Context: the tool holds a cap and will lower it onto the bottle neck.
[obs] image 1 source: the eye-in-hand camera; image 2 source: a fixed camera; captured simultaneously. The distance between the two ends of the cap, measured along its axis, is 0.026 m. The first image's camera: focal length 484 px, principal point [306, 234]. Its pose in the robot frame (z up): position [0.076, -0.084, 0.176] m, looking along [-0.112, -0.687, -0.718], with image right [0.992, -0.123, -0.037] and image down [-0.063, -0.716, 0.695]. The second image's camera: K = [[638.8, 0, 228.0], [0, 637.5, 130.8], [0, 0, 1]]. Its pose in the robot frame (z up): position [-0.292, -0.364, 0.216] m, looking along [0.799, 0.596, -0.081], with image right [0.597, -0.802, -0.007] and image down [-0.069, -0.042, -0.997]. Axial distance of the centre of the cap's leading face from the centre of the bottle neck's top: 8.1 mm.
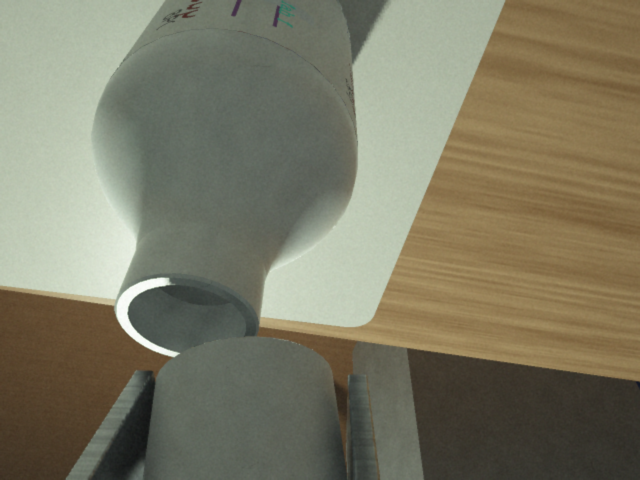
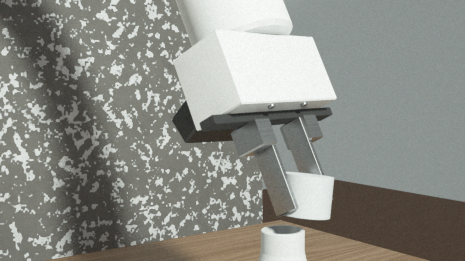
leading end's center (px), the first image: [246, 384]
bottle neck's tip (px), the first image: [187, 323]
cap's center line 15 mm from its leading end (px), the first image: [246, 467]
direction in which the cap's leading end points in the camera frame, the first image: [-0.09, -0.71, 0.70]
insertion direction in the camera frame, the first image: [0.04, -0.70, 0.72]
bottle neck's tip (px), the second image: [282, 229]
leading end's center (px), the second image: [303, 215]
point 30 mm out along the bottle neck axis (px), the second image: [282, 182]
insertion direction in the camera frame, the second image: [0.01, 1.00, 0.08]
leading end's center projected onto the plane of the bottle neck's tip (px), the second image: [303, 228]
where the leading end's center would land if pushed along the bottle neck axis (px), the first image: [251, 346]
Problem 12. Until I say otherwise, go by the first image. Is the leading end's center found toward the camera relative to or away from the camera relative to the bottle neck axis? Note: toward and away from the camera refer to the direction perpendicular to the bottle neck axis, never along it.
away
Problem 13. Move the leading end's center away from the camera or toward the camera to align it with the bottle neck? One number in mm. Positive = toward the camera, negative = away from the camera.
5
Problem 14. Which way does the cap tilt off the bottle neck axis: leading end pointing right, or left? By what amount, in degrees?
left, 8 degrees
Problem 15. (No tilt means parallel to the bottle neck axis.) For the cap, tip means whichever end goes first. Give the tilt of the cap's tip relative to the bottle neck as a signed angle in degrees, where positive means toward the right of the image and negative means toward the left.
-8°
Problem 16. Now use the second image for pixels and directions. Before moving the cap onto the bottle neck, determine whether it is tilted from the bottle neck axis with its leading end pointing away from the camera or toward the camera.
toward
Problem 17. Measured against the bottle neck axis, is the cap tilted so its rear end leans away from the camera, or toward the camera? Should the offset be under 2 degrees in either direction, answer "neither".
away
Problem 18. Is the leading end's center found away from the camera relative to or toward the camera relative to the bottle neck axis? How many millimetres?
away, 5 mm
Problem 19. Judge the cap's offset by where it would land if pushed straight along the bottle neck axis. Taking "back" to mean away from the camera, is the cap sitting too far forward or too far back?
too far back
